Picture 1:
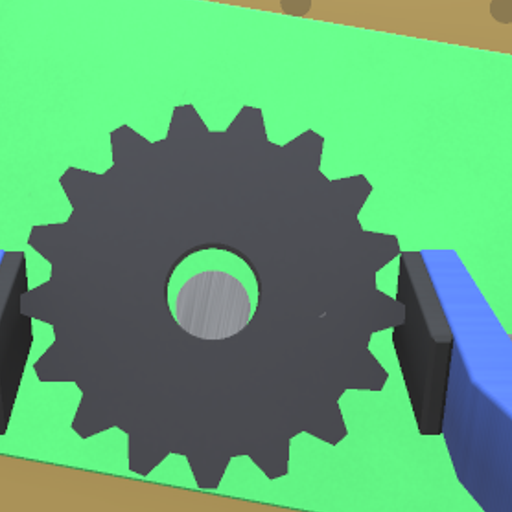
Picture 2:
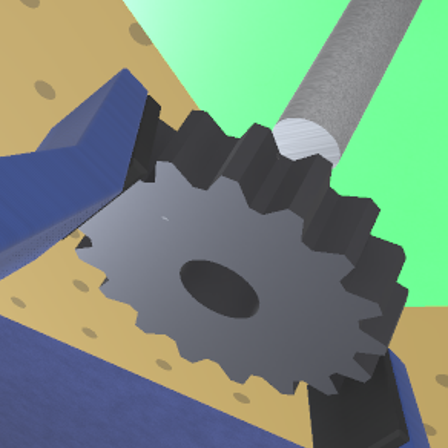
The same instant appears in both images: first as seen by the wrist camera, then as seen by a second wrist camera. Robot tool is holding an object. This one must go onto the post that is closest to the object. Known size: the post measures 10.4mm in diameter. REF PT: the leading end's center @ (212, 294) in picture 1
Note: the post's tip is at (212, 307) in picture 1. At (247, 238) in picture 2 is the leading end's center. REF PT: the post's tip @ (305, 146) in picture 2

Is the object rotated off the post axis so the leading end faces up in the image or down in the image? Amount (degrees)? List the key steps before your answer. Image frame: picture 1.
Leading end at (212, 294)
10 mm back along its center line: (212, 291)
If it were straight, that would be at (212, 291)
The difference has a component of 0.0 px up in the image
At about 9.05 px/mm, that's 0.0 / 9.05 = 0.0 mm
Its back end leans asin(0.0 / 10) = 0° that way
So: 0°
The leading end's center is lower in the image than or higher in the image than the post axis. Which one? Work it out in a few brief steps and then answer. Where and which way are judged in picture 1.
Leading end at (212, 294), post at (212, 307)
Gap along the axis ≈ 17.6 mm
Pushed straight on, it lands at (212, 297)
Its miss has a component of 10.0 px up in the image
Scale that way ≈ 7.25 px/mm
Offset = 10.0 / 7.25 = 1.4 mm
So: Higher
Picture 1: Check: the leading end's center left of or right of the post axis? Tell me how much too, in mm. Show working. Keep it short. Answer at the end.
Leading end at (212, 294), post at (212, 307)
Gap along the axis ≈ 17.6 mm
Pushed straight on, it lands at (212, 297)
Its miss has a component of 0.2 px left
Scale that way ≈ 7.24 px/mm
Offset = 0.2 / 7.24 = 0.0 mm
So: 0.0 mm
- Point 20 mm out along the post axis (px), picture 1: (213, 305)
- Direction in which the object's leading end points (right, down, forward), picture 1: [0.00, 0.11, 0.99]
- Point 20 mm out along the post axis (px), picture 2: (247, 250)
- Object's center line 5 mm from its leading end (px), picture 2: (231, 267)
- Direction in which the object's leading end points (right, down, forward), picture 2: [0.41, -0.68, 0.60]
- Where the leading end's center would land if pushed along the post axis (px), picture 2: (298, 149)
